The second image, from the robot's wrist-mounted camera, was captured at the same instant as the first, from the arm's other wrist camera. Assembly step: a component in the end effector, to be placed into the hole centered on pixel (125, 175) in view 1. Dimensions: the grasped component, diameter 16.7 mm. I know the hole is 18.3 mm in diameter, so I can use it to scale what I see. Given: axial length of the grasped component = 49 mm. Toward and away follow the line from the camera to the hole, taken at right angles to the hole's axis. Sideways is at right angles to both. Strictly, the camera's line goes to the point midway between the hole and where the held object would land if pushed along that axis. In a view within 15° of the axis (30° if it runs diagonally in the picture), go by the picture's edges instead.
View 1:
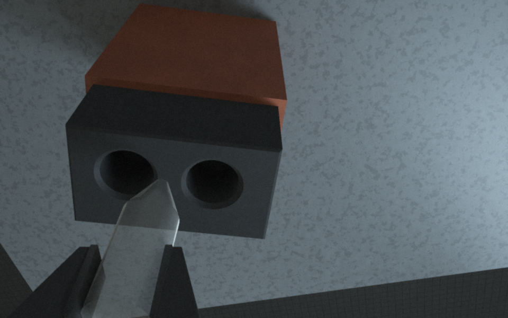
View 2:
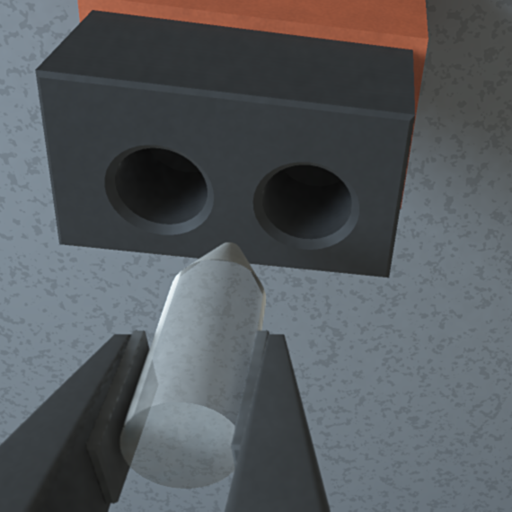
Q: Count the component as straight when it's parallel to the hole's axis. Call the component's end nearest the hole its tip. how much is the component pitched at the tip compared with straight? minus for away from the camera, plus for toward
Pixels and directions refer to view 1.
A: +5°

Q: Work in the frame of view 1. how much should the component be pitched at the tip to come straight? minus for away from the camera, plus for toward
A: -5°

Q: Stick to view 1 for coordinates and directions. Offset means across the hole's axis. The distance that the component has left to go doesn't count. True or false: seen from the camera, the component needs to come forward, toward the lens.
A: False

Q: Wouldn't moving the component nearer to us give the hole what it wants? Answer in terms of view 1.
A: No

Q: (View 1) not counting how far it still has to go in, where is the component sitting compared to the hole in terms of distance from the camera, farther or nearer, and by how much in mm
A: nearer, 8.6 mm

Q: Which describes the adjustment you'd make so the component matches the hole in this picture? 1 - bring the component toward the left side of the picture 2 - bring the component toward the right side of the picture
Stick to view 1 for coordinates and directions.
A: 1

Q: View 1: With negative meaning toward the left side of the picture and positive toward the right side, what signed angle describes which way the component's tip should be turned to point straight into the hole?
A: -2°

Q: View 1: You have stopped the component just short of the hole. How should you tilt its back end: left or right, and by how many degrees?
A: Right, 2°

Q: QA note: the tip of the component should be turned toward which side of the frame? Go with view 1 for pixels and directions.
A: Left
